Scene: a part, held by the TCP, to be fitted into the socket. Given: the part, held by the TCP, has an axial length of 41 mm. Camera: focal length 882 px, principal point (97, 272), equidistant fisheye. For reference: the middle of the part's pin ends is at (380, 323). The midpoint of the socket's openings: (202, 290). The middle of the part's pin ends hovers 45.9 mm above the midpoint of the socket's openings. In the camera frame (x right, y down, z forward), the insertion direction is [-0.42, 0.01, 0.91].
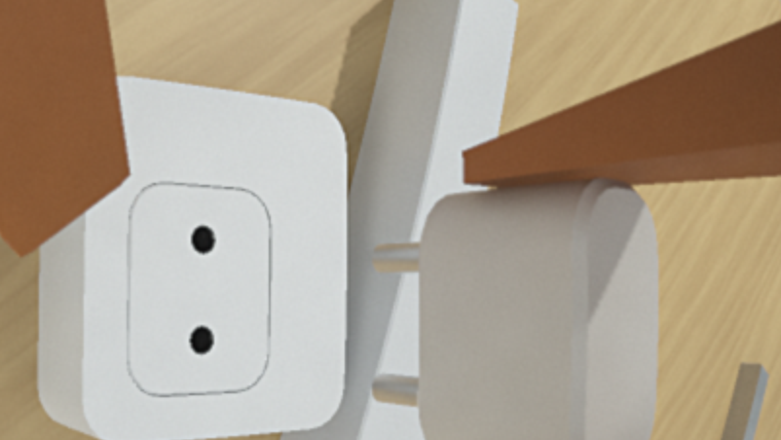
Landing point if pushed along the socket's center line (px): (214, 313)
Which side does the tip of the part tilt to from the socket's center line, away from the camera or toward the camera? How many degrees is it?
3 degrees toward
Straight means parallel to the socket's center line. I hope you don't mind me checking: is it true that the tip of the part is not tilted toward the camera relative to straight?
No
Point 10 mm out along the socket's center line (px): (232, 290)
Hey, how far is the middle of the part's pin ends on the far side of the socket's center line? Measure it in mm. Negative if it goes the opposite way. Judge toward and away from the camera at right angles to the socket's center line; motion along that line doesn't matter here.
3
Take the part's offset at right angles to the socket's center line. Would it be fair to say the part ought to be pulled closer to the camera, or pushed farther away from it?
pulled
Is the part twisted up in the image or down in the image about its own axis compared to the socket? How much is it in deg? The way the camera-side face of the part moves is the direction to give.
1 degree down
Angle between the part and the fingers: 5 degrees
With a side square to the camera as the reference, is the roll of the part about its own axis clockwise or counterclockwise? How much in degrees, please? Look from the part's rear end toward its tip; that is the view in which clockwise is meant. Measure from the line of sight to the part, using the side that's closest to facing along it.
4 degrees counterclockwise
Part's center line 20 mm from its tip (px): (486, 327)
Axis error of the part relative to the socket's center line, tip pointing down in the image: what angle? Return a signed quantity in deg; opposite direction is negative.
1
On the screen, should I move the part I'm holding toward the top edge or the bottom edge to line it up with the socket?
top
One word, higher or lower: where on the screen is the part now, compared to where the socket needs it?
lower
